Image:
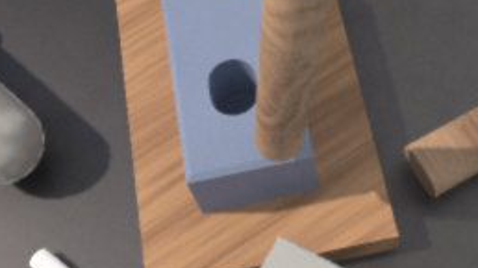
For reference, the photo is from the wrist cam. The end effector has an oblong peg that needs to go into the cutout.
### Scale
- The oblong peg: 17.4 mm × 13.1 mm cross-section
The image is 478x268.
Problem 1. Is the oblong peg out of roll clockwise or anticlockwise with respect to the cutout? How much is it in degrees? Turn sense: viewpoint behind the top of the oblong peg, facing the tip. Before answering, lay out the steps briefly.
Across its tip, its midline runs from (254, 130) to (303, 132)
Matched to the cutout, that would run from (254, 134) to (302, 127)
So it's rolled about 11° clockwise
Final answer: Clockwise, 11°
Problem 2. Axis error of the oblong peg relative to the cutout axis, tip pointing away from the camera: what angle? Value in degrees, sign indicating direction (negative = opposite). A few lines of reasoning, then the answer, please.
Tip at (278, 131)
50 mm back along its center line: (290, 44)
If it were straight, that would be at (253, 34)
The difference has a component of 18.5 px nearer to the camera
At about 3.91 px/mm, that's 18.5 / 3.91 = 4.7 mm
Its top leans asin(4.7 / 50) = 5° that way, so its tip points further from the camera
Final answer: 5
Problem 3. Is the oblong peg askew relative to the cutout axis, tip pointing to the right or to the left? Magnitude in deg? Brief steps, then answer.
Tip at (278, 131)
50 mm back along its center line: (290, 44)
If it were straight, that would be at (253, 34)
The difference has a component of 32.3 px to the right
At about 4.6 px/mm, that's 32.3 / 4.6 = 7.0 mm
Its top leans asin(7.0 / 50) = 8° that way, so its tip points to the left
Final answer: Left, 8°
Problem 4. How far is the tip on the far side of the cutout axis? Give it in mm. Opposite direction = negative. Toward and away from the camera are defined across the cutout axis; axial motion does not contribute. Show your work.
Tip at (278, 131), cutout at (233, 86)
Gap along the axis ≈ 8.2 mm
Pushed straight in, it lands at (282, 143)
Its miss has a component of 68.7 px nearer to the camera
Scale that way ≈ 3.17 px/mm
Offset = 68.7 / 3.17 = 21.7 mm
Final answer: -21.7
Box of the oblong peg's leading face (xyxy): [254, 101, 303, 161]
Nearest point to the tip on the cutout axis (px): (228, 73)
